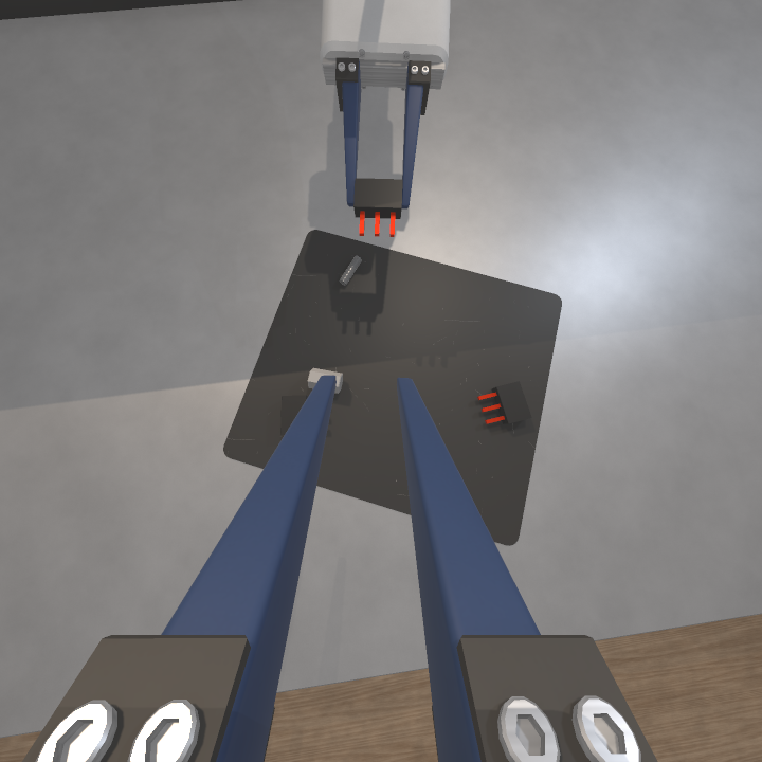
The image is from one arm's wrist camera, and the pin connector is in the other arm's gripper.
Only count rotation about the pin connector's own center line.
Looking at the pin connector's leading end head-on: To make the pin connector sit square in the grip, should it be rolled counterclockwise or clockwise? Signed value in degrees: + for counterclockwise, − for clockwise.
-1
